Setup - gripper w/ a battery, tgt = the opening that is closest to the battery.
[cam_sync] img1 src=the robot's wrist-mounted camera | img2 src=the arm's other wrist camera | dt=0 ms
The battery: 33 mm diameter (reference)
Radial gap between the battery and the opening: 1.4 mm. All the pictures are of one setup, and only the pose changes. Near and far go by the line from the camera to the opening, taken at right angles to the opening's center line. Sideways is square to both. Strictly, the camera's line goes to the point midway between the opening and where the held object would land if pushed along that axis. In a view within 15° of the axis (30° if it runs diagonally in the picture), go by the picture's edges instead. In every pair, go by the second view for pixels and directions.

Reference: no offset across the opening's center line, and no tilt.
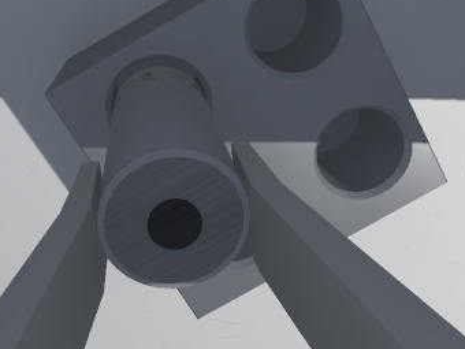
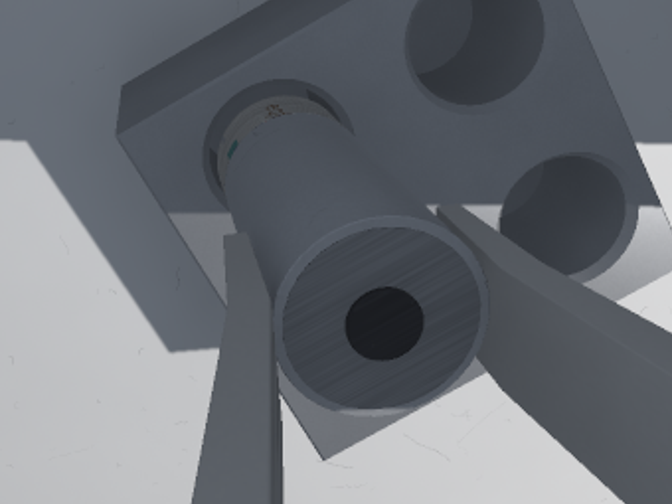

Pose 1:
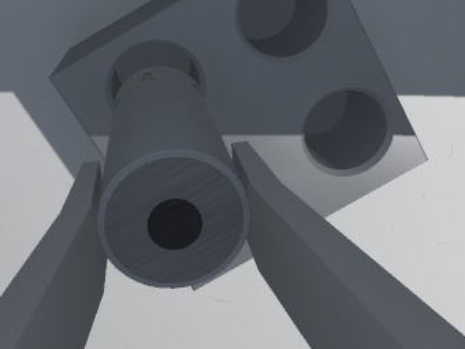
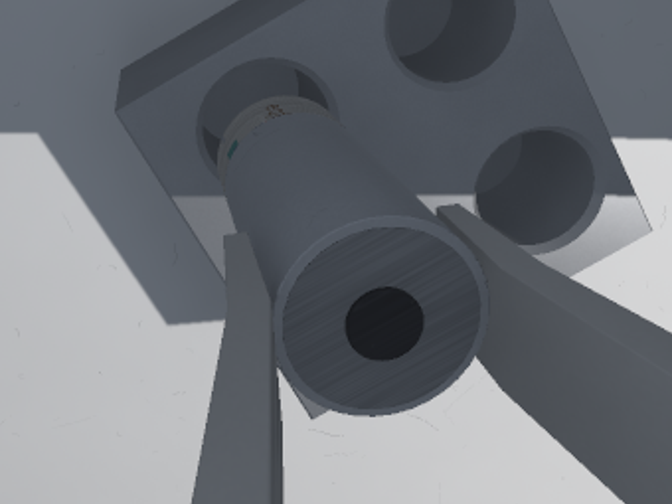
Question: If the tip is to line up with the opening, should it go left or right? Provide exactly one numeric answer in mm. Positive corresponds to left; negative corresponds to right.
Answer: 0.6
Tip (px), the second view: (282,158)
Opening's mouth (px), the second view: (268,128)
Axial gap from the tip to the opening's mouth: 13.6 mm

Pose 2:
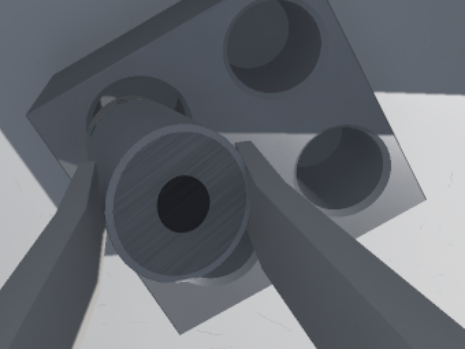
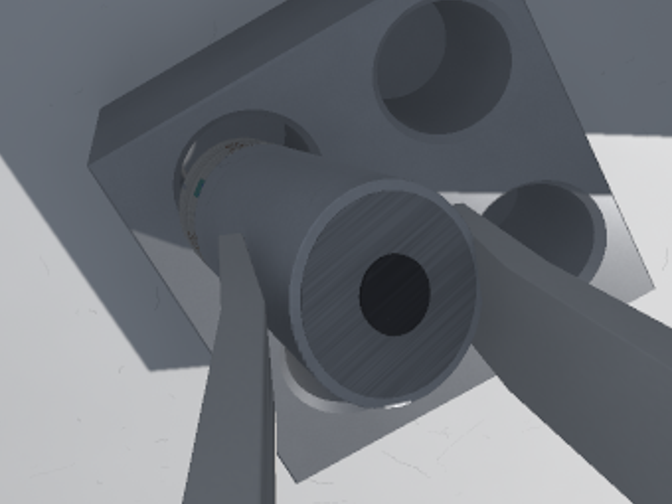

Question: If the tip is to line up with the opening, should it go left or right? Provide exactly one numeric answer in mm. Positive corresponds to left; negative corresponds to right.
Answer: -3.8
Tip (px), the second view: (241,203)
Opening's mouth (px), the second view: (249,183)
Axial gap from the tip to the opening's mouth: 5.1 mm

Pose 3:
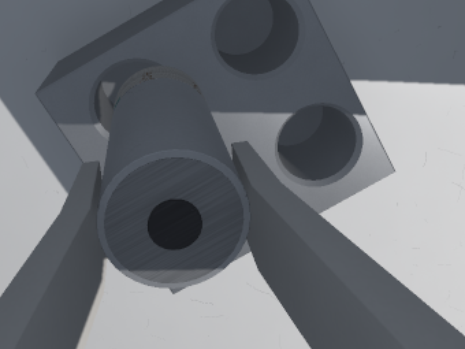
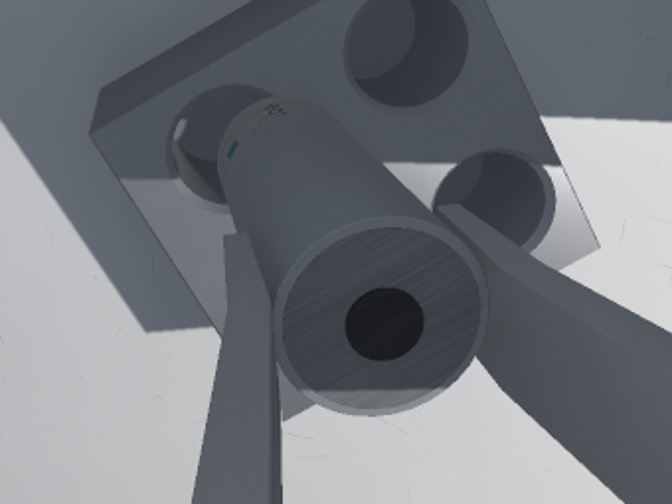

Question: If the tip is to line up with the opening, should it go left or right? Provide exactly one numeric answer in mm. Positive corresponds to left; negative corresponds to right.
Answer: 10.6
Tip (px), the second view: (282,158)
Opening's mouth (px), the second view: (234,150)
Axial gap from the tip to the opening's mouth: 21.7 mm

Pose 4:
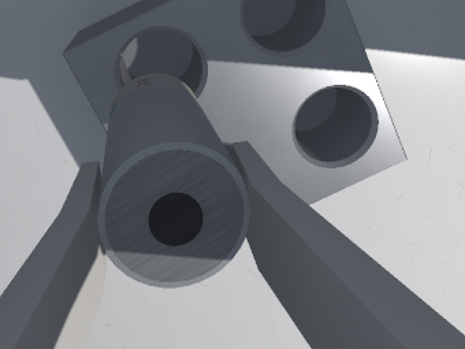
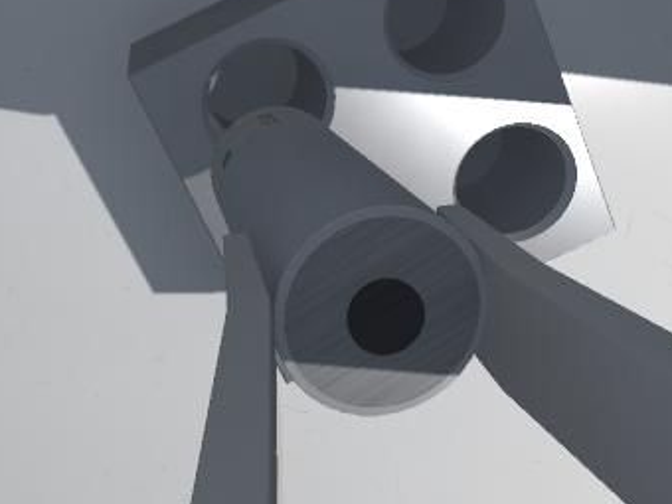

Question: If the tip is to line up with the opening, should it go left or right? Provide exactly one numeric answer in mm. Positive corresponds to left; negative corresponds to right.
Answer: -3.7
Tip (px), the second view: (275,169)
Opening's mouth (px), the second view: (268,103)
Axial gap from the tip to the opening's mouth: 25.4 mm
